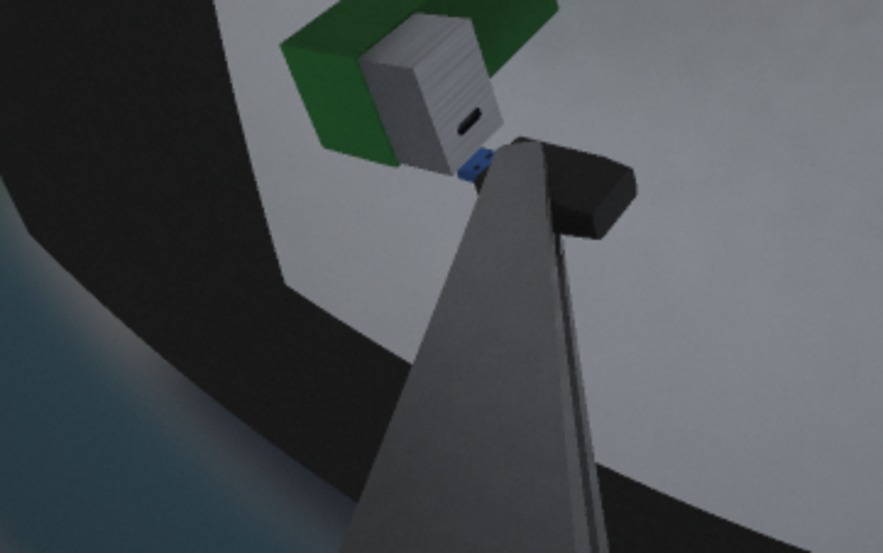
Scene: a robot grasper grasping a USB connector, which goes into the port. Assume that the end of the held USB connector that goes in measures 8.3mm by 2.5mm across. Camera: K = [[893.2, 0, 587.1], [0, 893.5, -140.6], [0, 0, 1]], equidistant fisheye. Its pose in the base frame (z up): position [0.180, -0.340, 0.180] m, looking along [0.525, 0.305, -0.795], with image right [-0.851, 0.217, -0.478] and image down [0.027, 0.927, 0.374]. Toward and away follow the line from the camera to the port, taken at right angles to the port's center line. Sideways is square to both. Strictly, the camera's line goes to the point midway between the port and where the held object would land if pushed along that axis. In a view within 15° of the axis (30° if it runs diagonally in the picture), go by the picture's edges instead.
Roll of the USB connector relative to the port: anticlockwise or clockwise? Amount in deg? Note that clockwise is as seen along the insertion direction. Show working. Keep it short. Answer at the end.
Across its tip, its midline runs from (457, 176) to (484, 149)
Matched to the port, that would run from (457, 176) to (484, 149)
So it's rolled about 0°
Answer: 0 degrees

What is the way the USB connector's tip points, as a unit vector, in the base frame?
[1.00, -0.03, -0.06]

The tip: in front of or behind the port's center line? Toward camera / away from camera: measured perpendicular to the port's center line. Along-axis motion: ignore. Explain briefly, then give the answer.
Tip at (470, 162), port at (469, 121)
Gap along the axis ≈ 23.3 mm
Pushed straight in, it lands at (379, 141)
Its miss has a component of 84.5 px toward the viewer
Scale that way ≈ 3.11 px/mm
Offset = 84.5 / 3.11 = 27.2 mm
Answer: in front

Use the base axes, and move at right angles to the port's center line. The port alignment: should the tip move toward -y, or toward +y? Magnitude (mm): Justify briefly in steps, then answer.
Move toward the bottom of the picture ≈ -8.1 mm, along [0.00, 0.72, 0.69]
Move away from the viewer ≈ 27.1 mm, along [0.00, 0.69, -0.72]
y: -8.1 × 0.72 + 27.1 × 0.69 = 12.9 mm
Answer: 12.9 mm +y

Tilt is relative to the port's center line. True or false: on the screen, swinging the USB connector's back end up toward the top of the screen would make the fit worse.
False

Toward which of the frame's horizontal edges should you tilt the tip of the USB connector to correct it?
Toward the bottom edge

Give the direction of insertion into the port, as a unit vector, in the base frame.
[1.00, 0.00, 0.00]

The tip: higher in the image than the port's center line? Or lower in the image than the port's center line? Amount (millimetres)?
8.1 mm lower

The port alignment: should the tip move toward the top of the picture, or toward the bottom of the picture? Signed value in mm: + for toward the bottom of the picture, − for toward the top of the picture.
-8.1
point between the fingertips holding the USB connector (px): (528, 168)
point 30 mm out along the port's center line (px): (585, 141)
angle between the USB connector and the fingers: 58 degrees
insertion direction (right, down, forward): [-0.85, 0.03, 0.52]
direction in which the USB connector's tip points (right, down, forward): [-0.83, -0.02, 0.56]
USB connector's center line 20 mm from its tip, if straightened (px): (563, 182)
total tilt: 4 degrees
